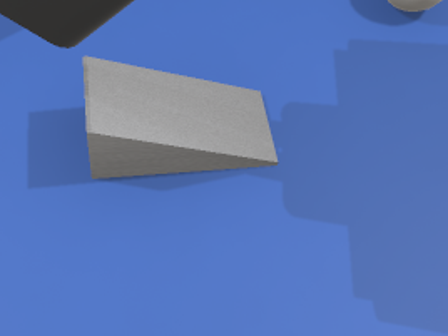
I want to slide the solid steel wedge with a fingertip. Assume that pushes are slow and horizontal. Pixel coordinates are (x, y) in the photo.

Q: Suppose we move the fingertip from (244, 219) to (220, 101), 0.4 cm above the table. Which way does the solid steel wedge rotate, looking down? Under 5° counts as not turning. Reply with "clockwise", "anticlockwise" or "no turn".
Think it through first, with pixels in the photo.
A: In the photo, it goes mostly up.
The center of mass is at (154, 121). Projected to the push's height, it's at (153, 132).
The push's line passes right of the center of mass.
Pushing up, right of the center of mass, turns it counterclockwise.
Answer: anticlockwise
